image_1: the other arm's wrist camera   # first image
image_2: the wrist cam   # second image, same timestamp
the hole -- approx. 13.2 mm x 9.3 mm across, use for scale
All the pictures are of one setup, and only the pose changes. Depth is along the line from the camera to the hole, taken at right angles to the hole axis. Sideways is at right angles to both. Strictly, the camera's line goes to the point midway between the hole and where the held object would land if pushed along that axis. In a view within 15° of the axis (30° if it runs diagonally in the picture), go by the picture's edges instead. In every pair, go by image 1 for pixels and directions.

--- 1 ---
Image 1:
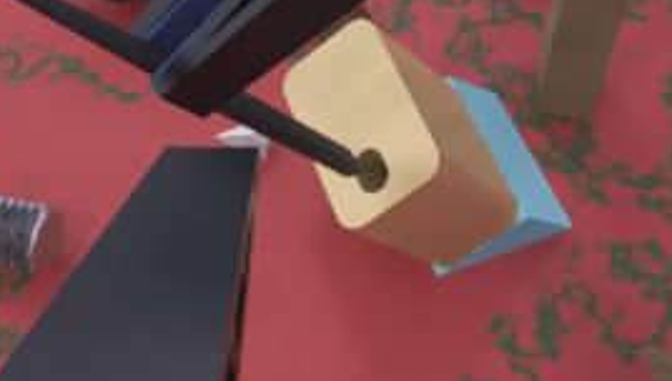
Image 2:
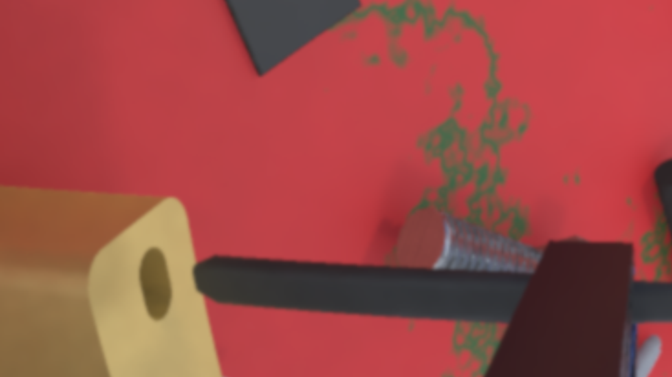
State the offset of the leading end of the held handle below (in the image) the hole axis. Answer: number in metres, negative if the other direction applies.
0.0012
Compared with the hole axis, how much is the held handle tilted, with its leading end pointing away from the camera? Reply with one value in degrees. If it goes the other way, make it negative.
0
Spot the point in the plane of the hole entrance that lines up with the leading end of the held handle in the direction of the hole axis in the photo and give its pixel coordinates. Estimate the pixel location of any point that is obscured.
[372, 176]

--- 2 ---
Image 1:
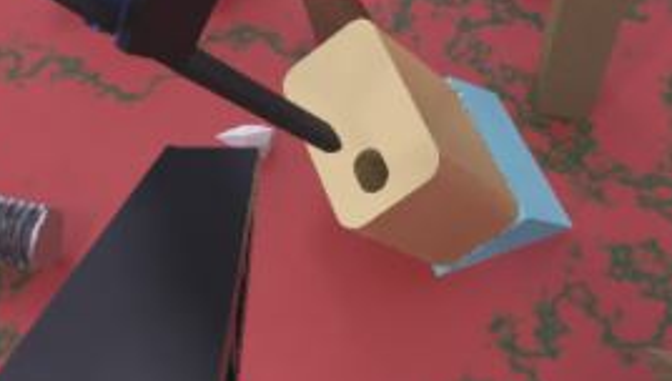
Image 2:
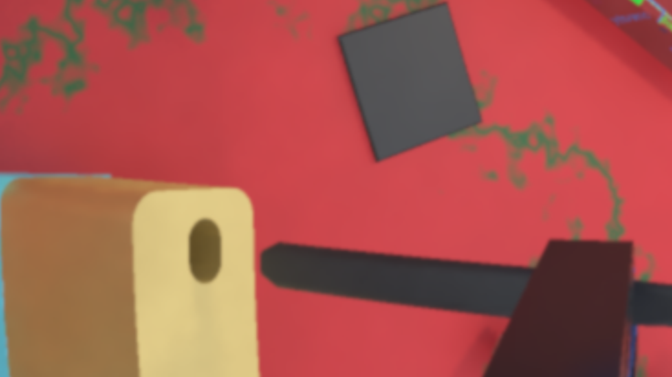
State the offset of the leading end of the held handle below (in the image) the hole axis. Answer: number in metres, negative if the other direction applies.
-0.0019
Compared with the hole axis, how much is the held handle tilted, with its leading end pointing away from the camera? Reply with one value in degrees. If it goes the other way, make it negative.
0
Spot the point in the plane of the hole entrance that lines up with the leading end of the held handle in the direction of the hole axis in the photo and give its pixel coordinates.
[376, 165]

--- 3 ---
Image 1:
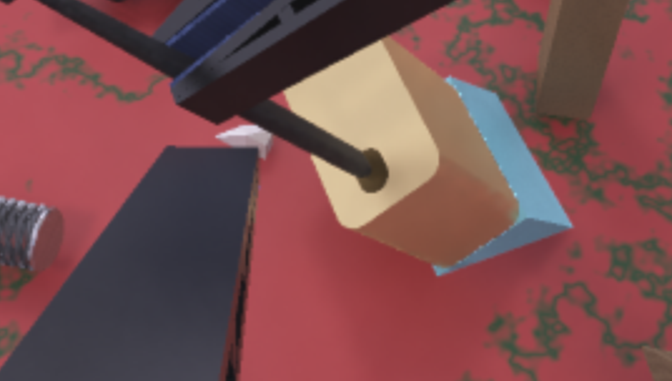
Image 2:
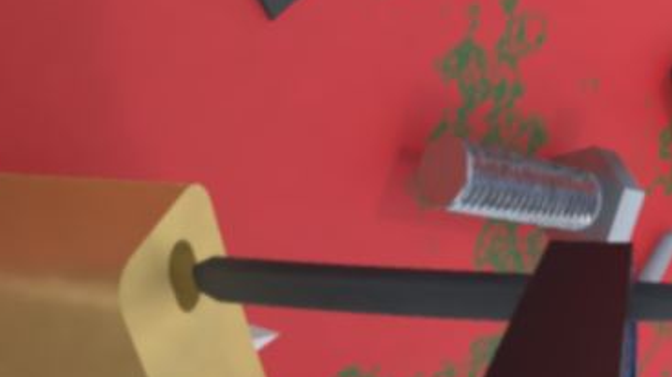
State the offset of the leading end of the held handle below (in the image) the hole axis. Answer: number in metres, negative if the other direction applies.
0.0000
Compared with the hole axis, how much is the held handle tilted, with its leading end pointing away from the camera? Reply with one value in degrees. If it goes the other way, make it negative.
0
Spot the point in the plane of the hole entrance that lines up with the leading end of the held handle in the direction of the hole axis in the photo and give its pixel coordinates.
[370, 170]

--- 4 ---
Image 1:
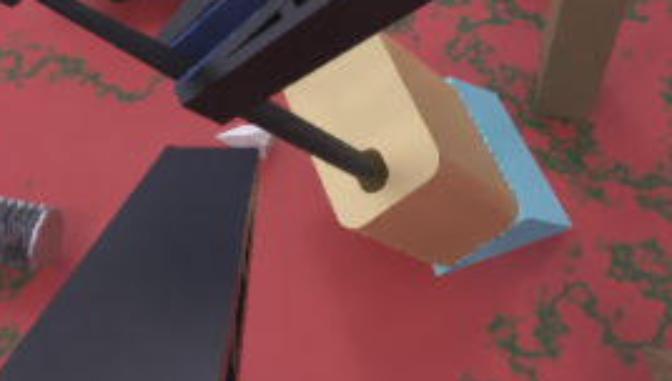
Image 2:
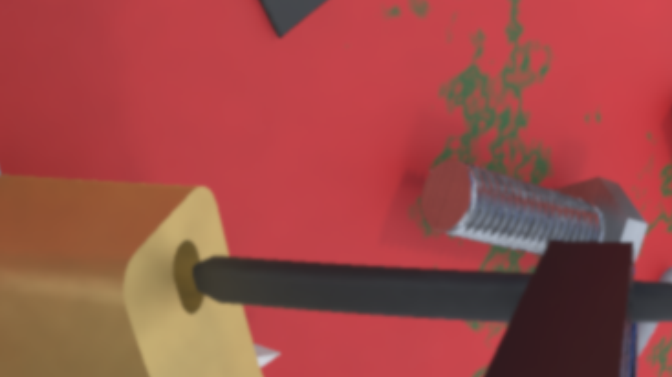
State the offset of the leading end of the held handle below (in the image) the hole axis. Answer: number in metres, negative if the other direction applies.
0.0002
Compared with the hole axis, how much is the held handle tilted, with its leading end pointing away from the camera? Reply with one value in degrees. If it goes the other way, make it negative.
0
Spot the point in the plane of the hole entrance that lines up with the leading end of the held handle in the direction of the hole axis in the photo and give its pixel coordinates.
[370, 170]

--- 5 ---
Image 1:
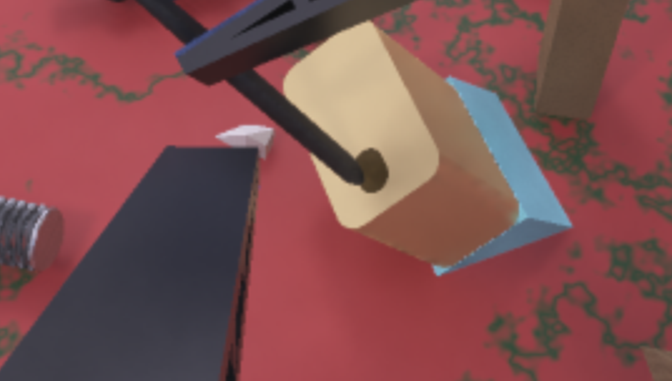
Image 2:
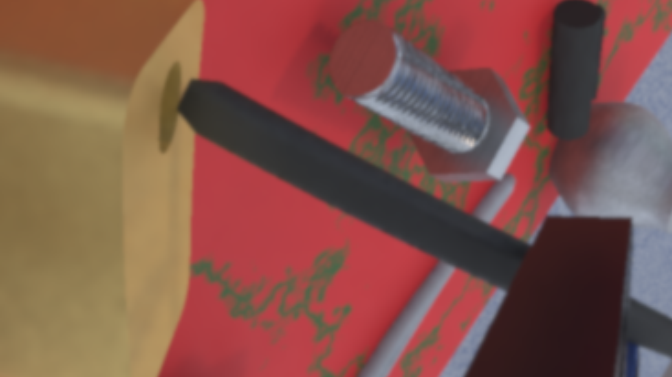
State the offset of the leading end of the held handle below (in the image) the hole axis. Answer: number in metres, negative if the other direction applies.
0.0032
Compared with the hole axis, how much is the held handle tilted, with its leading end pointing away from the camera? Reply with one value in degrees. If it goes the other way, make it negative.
-15
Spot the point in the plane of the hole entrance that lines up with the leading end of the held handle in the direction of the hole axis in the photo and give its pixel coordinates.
[361, 179]
